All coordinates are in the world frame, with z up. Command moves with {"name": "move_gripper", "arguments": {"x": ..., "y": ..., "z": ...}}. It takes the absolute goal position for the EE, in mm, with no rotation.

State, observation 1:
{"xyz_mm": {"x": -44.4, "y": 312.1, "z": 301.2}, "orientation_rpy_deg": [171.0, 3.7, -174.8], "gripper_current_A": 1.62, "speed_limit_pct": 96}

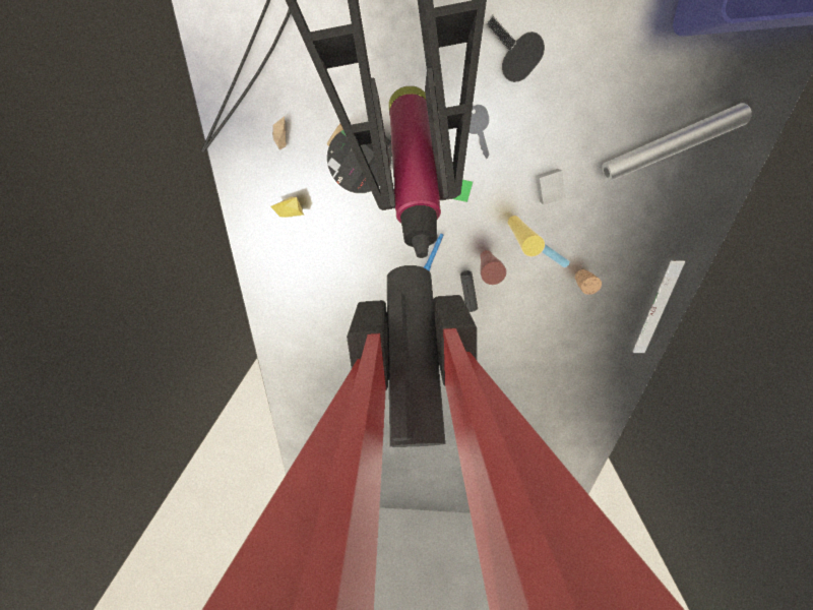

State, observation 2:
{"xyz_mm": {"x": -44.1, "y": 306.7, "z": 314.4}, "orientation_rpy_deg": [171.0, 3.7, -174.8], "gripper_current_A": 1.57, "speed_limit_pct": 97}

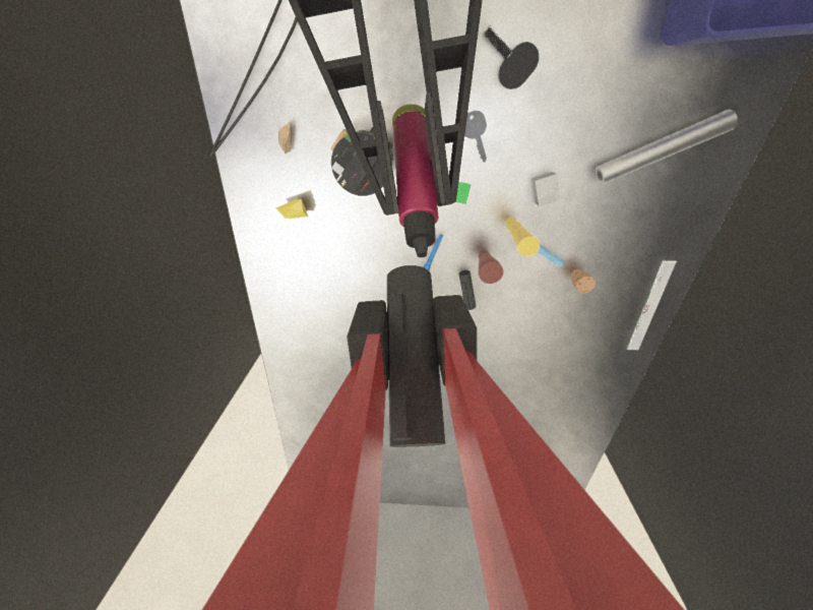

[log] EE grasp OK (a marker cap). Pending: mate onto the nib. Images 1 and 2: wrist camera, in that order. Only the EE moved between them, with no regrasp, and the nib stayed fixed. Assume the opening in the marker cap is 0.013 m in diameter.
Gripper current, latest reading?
1.57 A
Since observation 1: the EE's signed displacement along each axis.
{"x": 0.3, "y": -5.4, "z": 13.2}
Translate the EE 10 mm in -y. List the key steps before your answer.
Now at {"x": -44.1, "y": 306.7, "z": 314.4}
Move by {"x": 0.0, "y": -10.0, "z": 0.0}
x: -44.1 + 0.0 = -44.1
y: 306.7 - 10.0 = 296.7
z: 314.4 + 0.0 = 314.4
Answer: {"name": "move_gripper", "arguments": {"x": -44.1, "y": 296.7, "z": 314.4}}
